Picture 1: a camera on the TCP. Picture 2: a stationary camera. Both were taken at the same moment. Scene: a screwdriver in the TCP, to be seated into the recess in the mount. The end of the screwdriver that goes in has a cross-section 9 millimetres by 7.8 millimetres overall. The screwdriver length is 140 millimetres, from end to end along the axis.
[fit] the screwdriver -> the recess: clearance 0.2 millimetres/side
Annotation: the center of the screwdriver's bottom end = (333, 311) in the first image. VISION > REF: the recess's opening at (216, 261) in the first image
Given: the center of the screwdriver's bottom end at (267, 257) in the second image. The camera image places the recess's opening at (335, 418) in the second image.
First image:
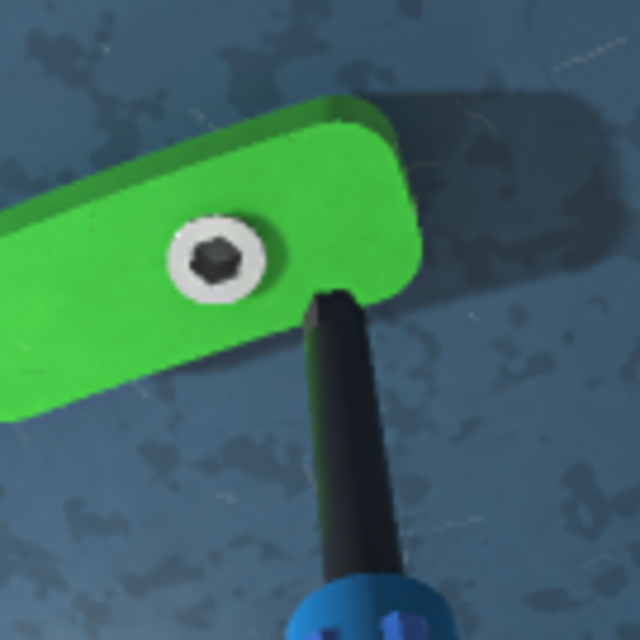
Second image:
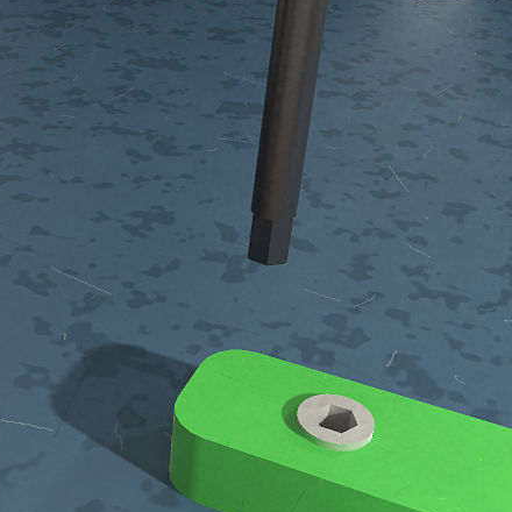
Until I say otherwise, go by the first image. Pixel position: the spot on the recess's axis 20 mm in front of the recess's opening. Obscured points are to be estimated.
(205, 307)
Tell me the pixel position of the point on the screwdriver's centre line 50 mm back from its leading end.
(357, 520)
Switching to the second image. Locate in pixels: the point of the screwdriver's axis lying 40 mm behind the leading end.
(294, 59)
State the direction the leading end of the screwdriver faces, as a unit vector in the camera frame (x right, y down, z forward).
[-0.07, 0.90, 0.44]
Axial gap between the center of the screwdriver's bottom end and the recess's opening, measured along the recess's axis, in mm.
32.4 mm
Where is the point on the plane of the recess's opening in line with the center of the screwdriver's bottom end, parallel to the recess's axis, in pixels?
(250, 385)
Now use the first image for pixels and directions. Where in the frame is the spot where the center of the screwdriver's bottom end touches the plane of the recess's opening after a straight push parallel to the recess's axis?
(334, 235)
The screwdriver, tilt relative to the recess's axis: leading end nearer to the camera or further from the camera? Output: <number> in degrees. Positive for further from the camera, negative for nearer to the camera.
-5
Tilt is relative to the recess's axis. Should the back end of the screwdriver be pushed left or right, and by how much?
Left, 4°
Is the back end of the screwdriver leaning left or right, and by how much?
Right, 4°
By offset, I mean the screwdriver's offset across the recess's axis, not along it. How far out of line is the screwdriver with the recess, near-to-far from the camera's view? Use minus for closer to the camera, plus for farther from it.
-6.5 mm
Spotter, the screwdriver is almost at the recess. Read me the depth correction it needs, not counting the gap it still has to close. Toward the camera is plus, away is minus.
-6.5 mm
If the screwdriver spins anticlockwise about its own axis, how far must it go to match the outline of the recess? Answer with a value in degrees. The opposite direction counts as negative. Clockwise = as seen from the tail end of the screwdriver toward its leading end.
14
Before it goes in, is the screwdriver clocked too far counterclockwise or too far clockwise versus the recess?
clockwise
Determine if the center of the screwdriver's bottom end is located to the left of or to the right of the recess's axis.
right
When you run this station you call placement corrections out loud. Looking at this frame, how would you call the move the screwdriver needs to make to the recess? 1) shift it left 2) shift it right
1
